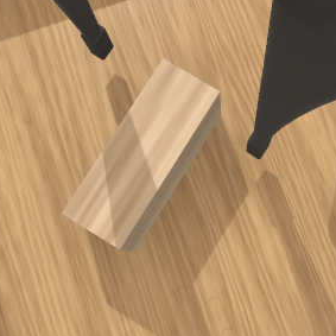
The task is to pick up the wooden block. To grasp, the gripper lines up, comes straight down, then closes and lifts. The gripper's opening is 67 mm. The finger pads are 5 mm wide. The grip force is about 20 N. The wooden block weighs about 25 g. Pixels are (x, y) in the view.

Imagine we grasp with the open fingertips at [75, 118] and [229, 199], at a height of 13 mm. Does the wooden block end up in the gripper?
Yes.
